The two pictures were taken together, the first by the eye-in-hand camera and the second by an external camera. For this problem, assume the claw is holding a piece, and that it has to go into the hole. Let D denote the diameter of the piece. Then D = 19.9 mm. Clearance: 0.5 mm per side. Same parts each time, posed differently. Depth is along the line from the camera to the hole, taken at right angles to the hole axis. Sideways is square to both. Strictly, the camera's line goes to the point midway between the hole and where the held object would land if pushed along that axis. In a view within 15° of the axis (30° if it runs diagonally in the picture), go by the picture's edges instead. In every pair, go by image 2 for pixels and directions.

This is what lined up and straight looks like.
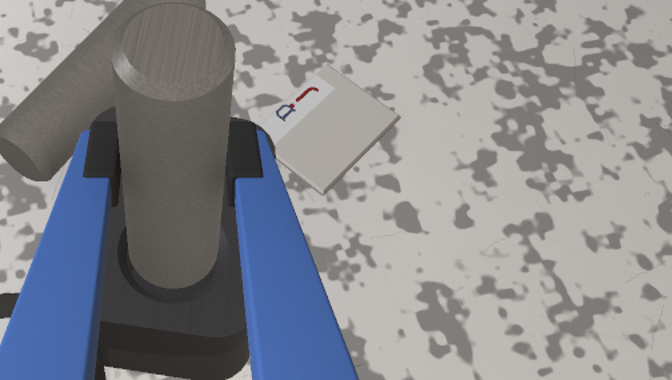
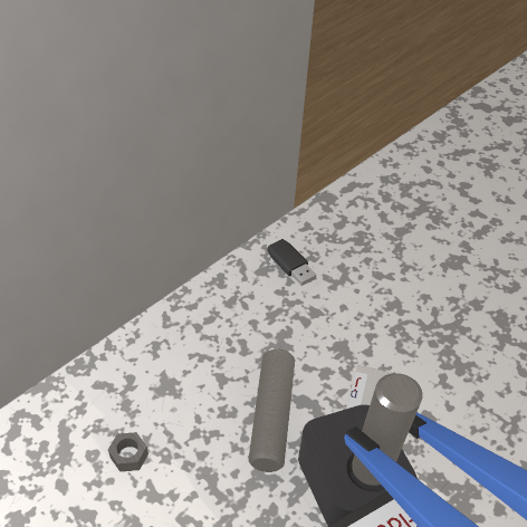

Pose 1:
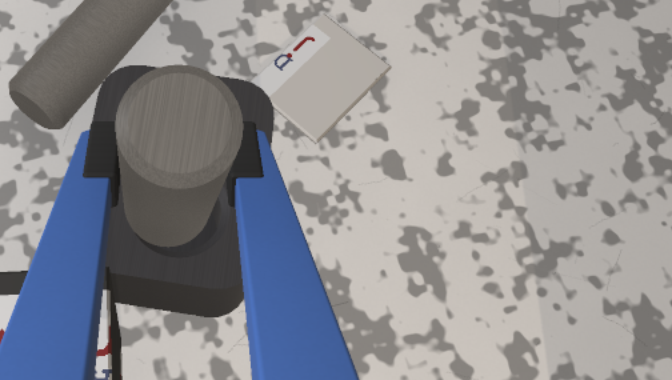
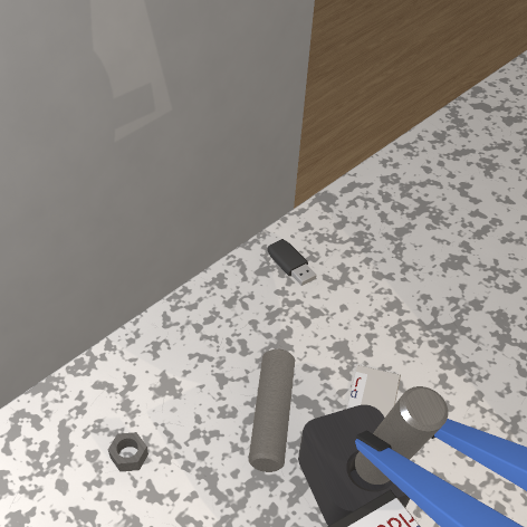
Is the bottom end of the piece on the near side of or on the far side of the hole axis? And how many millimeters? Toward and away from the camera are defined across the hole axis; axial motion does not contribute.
4.4 mm to the near side
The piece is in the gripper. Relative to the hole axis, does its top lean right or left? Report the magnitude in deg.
8° right
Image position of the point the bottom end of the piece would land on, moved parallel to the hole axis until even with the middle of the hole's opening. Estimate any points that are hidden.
(369, 477)

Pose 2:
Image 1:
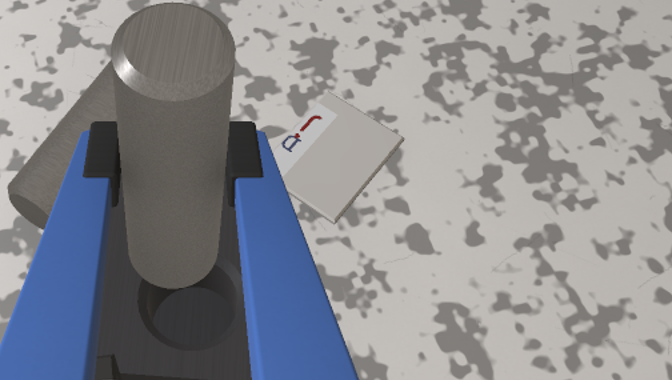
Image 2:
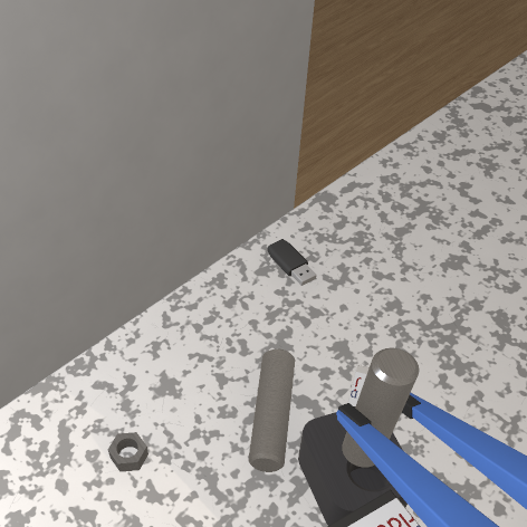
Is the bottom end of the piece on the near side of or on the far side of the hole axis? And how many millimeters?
1.8 mm to the far side
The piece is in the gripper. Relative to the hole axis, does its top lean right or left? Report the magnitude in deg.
2° right
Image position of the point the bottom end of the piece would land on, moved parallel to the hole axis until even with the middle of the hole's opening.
(358, 461)

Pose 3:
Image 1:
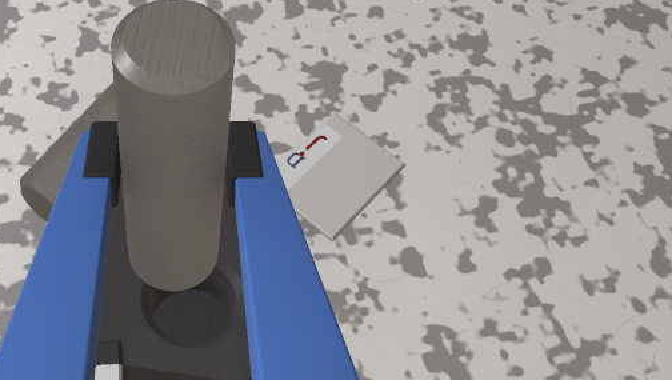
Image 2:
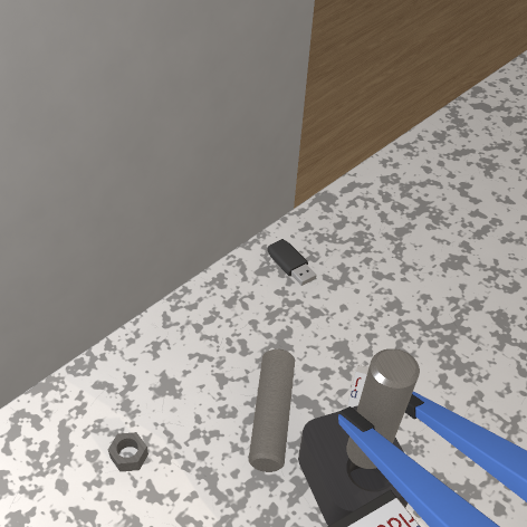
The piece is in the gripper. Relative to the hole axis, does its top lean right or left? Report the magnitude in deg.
0°
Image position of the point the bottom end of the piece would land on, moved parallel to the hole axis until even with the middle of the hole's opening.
(360, 469)

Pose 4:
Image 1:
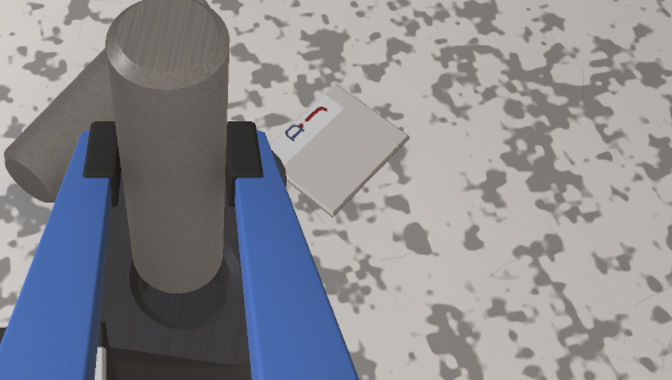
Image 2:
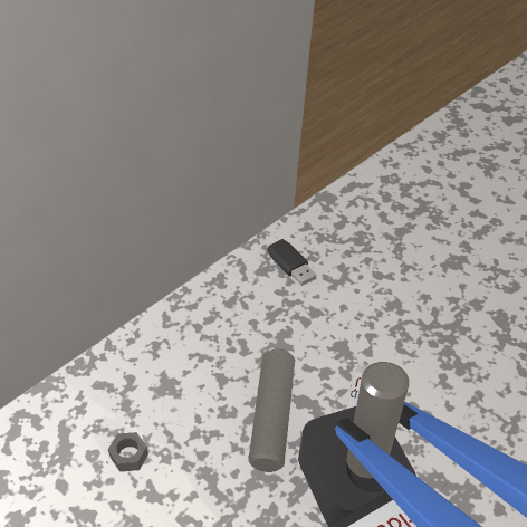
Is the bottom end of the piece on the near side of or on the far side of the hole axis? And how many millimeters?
0.6 mm to the far side
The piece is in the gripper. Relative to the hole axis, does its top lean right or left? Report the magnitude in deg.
3° left
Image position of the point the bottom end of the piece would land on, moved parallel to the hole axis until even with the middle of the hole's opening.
(365, 466)

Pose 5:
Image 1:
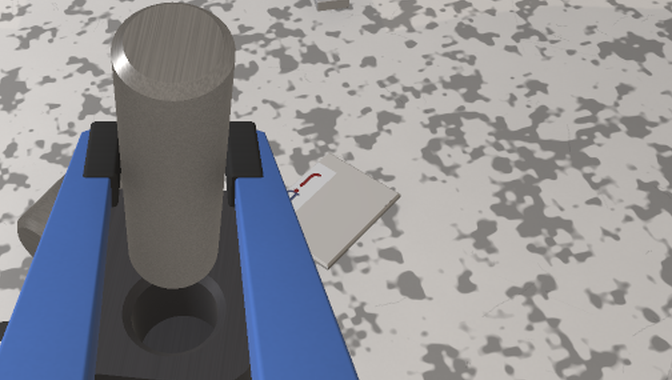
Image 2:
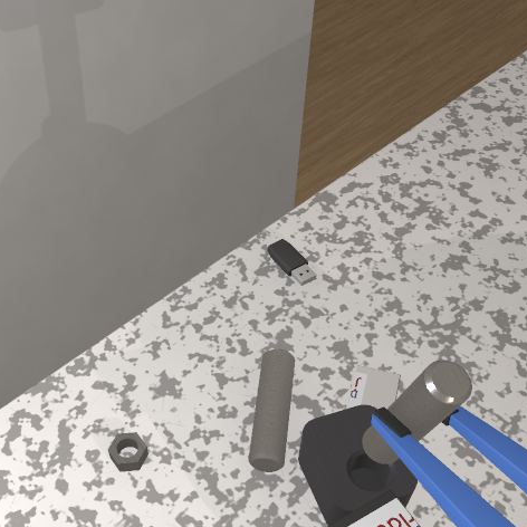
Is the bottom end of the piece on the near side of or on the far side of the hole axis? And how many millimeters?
2.2 mm to the far side
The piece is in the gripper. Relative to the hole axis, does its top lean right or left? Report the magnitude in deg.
13° right
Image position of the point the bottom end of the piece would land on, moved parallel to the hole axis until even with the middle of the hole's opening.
(373, 466)
